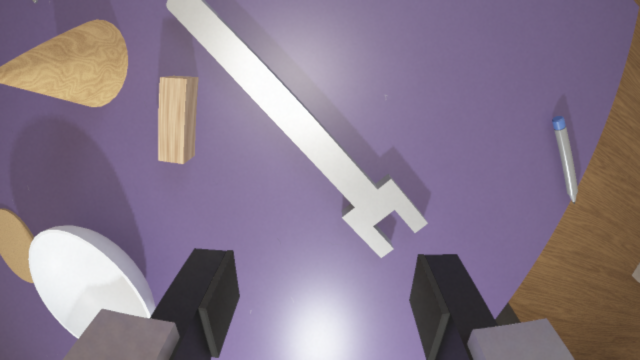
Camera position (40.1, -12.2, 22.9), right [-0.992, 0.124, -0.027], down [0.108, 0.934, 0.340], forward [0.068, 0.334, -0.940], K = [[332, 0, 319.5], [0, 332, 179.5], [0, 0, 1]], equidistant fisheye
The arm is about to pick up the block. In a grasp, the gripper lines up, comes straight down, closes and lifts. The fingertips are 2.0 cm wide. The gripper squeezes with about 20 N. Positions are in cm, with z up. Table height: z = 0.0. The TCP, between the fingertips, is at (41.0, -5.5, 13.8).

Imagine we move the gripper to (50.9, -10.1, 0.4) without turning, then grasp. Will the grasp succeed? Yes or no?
Yes
